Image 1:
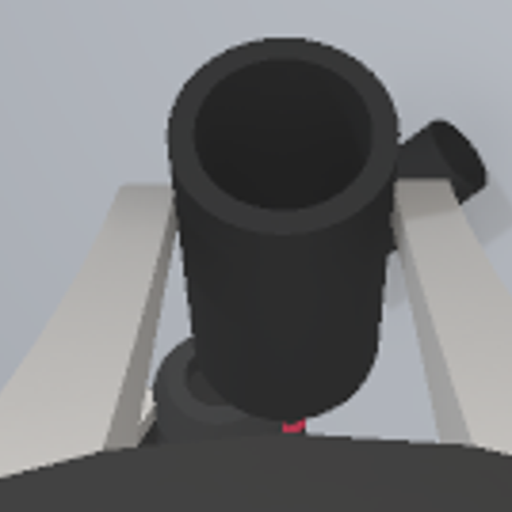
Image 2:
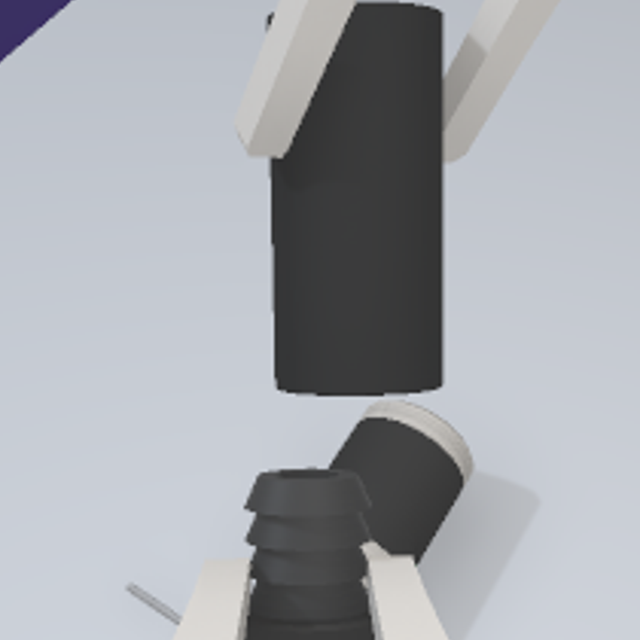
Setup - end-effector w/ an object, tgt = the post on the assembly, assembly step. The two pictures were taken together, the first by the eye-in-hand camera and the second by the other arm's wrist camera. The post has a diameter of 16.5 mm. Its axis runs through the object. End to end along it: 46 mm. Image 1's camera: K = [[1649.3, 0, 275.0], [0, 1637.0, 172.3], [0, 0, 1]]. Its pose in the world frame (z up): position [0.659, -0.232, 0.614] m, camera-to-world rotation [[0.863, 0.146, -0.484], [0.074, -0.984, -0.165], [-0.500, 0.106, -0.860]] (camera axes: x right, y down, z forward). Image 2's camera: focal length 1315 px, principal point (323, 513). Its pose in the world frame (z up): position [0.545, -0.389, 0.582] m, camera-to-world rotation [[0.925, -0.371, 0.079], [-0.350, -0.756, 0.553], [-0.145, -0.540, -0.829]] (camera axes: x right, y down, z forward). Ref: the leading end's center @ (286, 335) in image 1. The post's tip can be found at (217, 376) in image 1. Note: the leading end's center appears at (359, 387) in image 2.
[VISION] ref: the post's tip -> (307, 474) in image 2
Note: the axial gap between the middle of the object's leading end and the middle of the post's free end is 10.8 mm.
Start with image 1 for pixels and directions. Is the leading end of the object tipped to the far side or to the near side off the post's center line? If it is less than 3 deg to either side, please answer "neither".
neither

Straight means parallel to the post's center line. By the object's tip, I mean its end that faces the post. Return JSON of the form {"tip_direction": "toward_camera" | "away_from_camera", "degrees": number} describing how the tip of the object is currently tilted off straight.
{"tip_direction": "away_from_camera", "degrees": 2}

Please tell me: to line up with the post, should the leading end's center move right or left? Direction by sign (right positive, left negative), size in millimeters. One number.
-8
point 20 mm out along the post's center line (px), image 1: (215, 301)
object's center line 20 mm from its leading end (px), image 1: (285, 258)
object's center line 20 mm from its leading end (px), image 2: (357, 230)
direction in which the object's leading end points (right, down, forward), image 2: [0.02, 0.98, 0.20]
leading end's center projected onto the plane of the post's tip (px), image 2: (359, 469)
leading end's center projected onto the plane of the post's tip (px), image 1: (284, 374)

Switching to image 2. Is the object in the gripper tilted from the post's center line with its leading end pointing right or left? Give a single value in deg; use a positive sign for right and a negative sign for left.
0
